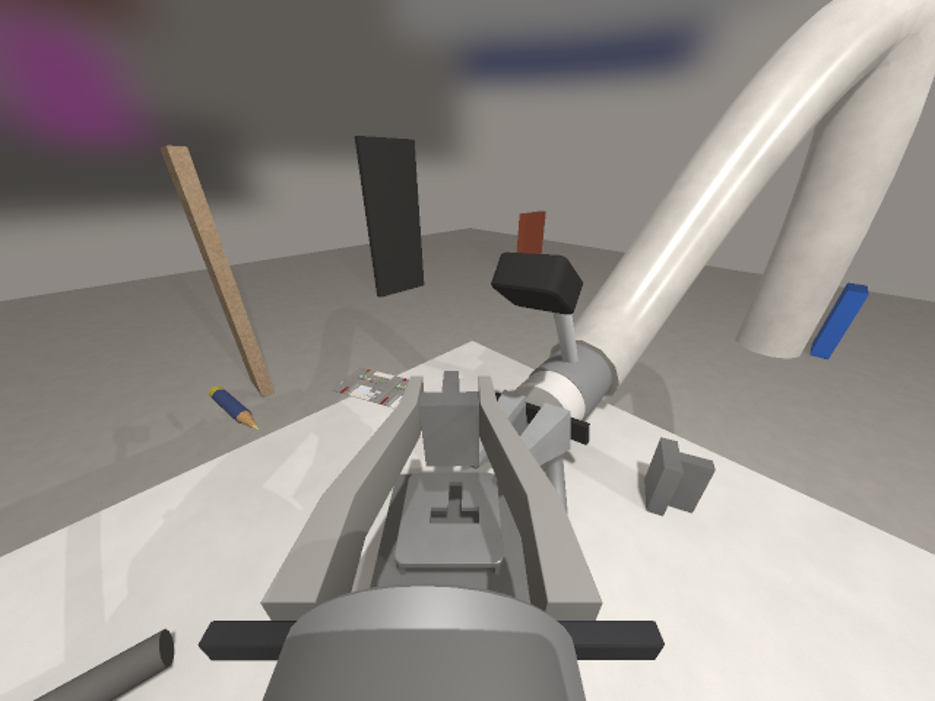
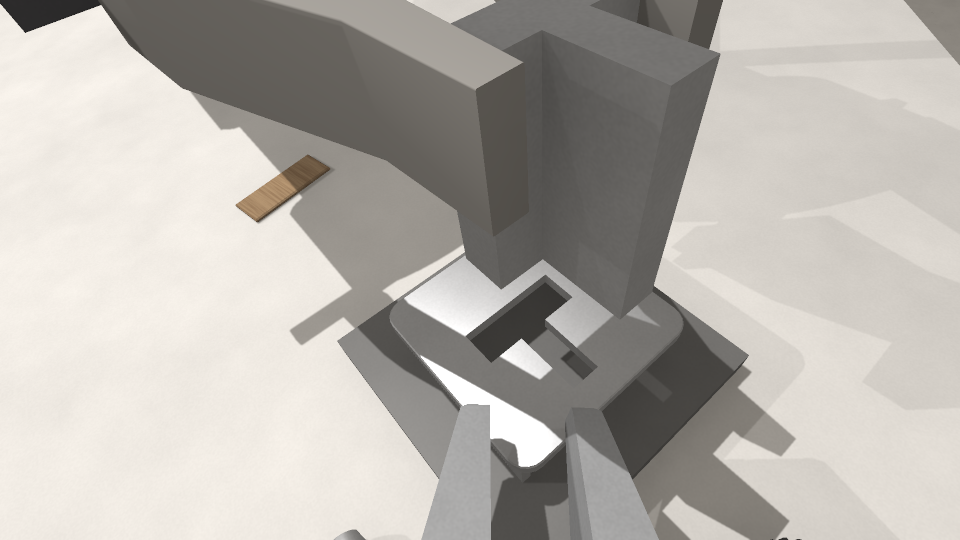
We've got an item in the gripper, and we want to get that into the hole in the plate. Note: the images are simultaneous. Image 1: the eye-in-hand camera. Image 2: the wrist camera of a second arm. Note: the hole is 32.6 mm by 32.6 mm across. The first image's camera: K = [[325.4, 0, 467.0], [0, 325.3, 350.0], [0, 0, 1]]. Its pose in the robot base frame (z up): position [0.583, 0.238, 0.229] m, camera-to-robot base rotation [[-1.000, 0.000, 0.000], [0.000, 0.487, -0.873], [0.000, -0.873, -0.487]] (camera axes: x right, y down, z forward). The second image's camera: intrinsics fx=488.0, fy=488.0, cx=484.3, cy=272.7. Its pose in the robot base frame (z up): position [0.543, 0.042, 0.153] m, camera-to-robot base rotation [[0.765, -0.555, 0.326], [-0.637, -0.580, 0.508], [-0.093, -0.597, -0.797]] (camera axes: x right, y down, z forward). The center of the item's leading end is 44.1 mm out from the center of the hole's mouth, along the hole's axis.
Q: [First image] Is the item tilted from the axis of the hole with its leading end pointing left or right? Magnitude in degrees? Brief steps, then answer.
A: Leading end at [453, 445]
30 mm back along its center line: [451, 410]
If it were straight, that would be at [452, 409]
The difference has a component of 1.1 px left
At about 1.66 px/mm, that's 1.1 / 1.66 = 0.7 mm
Its upper end leans asin(0.7 / 30) = 1° that way, so its leading end points right
Answer: 1° right

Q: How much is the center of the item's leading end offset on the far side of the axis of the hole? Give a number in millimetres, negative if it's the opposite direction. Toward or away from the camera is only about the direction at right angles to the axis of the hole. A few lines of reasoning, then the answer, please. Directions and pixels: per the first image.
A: The first image: leading end at [453, 445], hole at [455, 501]
The second image: leading end at [574, 259], hole at [544, 338]
Let g be the gap along the axis, d the offset away from the first image's camera, and s the offset to the right in the first image
s ≈ 0.1 mm
In the first image it looks 32.6 mm out along the axis: 0.59 g + 0.81 d = 32.6
In the second image it looks 16.5 mm out along the axis: 0.49 g - 0.59 d - 0.65 s = 16.5
Solving: g = 43.8 mm, d = 8.3 mm
Answer: 8.3

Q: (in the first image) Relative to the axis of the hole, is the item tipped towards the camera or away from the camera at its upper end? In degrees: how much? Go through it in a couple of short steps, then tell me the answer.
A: Leading end at [453, 445]
30 mm back along its center line: [451, 410]
If it were straight, that would be at [452, 409]
The difference has a component of 0.8 px towards the camera
At about 1.07 px/mm, that's 0.8 / 1.07 = 0.7 mm
Its upper end leans asin(0.7 / 30) = 1° that way, so its leading end points away from the camera
Answer: 1° towards
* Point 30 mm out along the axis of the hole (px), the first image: [454, 471]
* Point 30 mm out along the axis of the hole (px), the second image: [544, 277]
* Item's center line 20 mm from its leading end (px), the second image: [579, 186]
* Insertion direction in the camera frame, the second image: [0.09, 0.60, 0.80]
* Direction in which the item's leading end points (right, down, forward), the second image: [0.09, 0.62, 0.78]
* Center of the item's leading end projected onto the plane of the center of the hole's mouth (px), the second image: [565, 356]
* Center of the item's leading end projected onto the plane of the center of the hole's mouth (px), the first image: [454, 490]

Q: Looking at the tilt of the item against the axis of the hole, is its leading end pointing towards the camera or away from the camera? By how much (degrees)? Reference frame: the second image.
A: 2° towards

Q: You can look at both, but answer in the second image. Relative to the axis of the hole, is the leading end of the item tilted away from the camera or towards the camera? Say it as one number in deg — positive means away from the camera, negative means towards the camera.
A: -2

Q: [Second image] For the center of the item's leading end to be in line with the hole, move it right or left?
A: Left

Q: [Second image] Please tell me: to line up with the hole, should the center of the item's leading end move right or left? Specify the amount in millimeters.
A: 6.3 mm left
